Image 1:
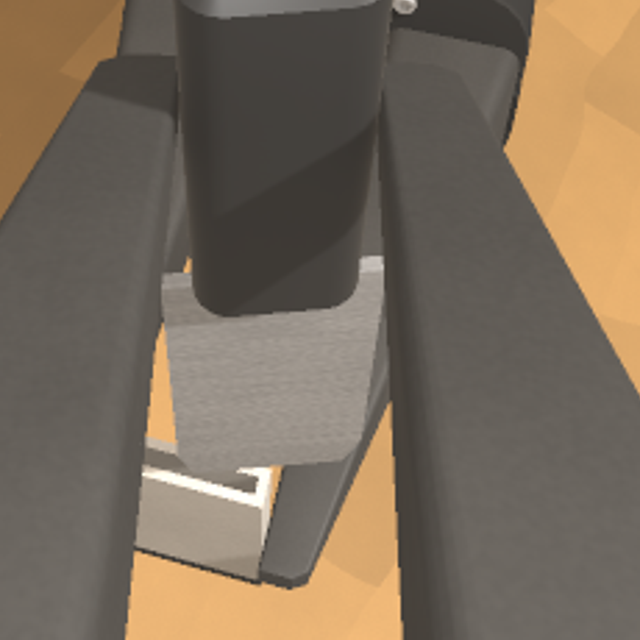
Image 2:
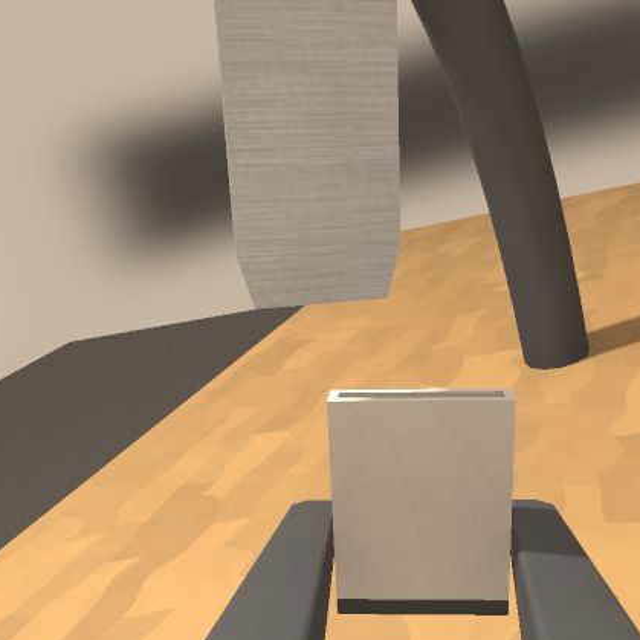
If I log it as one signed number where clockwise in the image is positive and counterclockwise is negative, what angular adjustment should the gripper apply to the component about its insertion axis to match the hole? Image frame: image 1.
19.8°

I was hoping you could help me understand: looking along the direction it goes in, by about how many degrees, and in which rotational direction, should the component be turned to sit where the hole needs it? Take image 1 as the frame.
19.8° clockwise

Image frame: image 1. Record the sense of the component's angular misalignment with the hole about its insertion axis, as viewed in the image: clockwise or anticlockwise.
anticlockwise

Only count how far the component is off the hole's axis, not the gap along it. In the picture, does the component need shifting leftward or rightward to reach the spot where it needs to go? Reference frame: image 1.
It needs shifting leftward.

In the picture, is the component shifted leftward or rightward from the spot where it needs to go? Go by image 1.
It's shifted rightward.

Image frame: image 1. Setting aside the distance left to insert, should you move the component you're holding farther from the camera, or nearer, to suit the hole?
Farther

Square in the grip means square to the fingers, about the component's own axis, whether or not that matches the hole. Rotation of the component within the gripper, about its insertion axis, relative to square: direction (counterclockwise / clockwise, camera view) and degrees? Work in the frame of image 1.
counterclockwise, 7.8°

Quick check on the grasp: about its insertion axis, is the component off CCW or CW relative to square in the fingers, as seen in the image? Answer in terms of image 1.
CCW

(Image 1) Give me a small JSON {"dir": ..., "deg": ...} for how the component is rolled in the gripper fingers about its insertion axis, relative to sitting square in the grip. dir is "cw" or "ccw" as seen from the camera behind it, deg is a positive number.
{"dir": "ccw", "deg": 7.8}
